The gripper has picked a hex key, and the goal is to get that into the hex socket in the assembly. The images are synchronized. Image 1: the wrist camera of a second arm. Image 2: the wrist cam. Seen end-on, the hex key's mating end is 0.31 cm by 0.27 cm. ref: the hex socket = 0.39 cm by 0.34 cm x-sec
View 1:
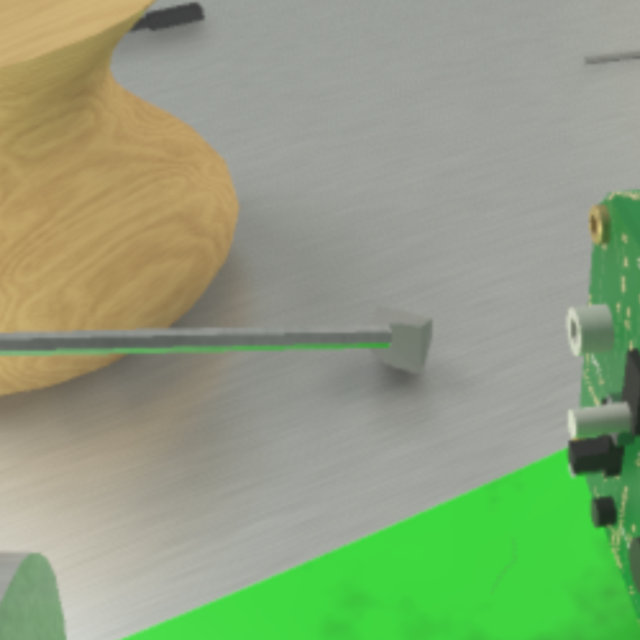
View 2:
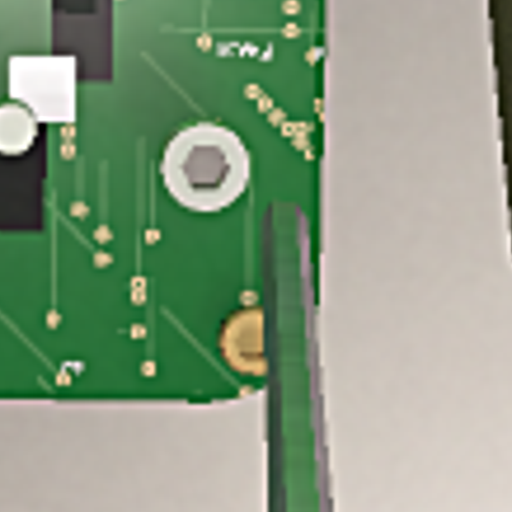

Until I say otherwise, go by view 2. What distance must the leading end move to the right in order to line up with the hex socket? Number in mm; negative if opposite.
-3.4
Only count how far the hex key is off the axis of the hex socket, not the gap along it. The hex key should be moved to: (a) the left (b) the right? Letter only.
a
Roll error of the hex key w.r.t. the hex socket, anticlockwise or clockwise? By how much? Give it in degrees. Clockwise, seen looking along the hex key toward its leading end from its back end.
Hard to tell from this view: probably between 3 degrees clockwise and 25 degrees anticlockwise. A closer look or another angle would help.
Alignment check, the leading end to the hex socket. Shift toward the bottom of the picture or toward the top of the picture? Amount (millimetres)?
up, 0.3 mm
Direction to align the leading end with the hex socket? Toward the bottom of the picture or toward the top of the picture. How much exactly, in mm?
up, 0.3 mm
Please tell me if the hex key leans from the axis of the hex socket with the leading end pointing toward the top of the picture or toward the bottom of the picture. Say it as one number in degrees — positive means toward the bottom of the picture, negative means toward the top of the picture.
-10
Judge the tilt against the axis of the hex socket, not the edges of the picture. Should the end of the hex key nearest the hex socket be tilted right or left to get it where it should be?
left
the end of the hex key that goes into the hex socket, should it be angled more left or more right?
left
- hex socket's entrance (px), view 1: x=573, y=331
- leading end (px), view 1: x=389, y=336
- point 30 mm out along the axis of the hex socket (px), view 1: x=357, y=356
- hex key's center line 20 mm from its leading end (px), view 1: x=244, y=339
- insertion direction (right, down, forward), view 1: [0.99, -0.11, 0.08]
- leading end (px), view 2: x=283, y=219
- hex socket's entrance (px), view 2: x=205, y=167
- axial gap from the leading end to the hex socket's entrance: 25.1 mm
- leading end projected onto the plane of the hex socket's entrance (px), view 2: x=249, y=171
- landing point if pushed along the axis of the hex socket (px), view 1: x=567, y=316
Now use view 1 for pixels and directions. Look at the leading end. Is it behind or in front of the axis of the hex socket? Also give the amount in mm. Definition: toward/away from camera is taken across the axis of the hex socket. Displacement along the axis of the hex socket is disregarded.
behind, 2.6 mm
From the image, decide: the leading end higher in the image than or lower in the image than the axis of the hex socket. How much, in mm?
higher, 2.2 mm
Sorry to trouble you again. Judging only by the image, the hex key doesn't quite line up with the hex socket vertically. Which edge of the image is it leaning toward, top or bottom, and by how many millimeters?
Top, 2.2 mm
